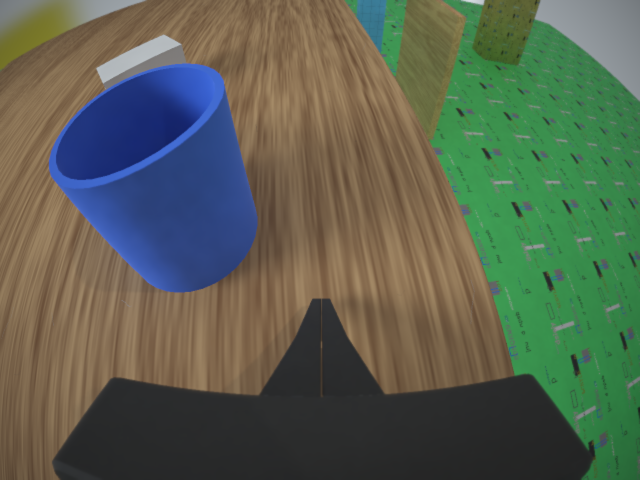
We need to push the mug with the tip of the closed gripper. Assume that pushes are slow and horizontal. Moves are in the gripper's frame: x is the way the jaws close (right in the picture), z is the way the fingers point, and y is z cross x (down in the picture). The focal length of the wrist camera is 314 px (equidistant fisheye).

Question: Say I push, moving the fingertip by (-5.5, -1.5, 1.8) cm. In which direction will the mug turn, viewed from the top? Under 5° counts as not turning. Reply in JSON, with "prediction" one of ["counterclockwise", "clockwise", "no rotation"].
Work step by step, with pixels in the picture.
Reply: The push goes from (321, 301) to (206, 253).
In the picture, it goes mostly left.
The center of mass is at (163, 182). Projected to the push's height, it's at (181, 214).
The push's line passes below the center of mass.
Pushing left, below the center of mass, turns it clockwise.
Answer: {"prediction": "clockwise"}

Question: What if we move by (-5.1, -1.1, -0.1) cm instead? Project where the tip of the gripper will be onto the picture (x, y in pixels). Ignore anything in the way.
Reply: (200, 279)
